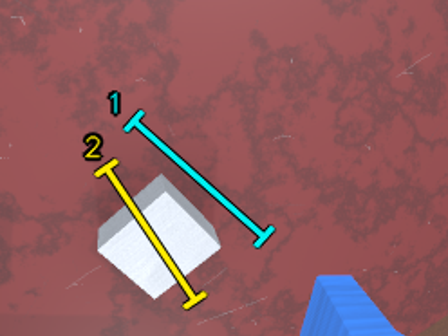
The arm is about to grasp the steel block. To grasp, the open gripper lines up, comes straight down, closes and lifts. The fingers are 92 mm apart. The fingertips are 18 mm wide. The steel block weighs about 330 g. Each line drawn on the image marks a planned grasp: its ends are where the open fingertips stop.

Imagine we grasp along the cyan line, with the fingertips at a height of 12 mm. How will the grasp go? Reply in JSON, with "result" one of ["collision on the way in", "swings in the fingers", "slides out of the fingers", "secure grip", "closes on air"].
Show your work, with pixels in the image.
Open fingertips: [133, 121] and [264, 236]
Way in: clear.
Between the pads: nothing. They close 4 mm to the side of it.
Answer: {"result": "closes on air"}
